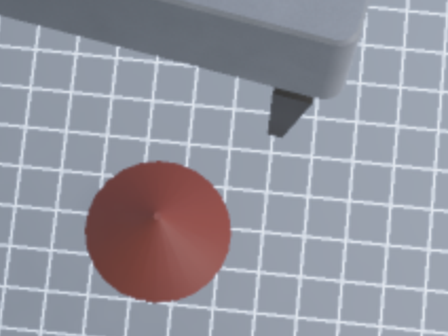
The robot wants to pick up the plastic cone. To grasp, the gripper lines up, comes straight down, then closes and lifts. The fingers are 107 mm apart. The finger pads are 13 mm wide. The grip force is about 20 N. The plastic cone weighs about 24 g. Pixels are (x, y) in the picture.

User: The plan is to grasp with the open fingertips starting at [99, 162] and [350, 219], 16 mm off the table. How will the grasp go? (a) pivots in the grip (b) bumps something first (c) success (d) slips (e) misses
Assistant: e
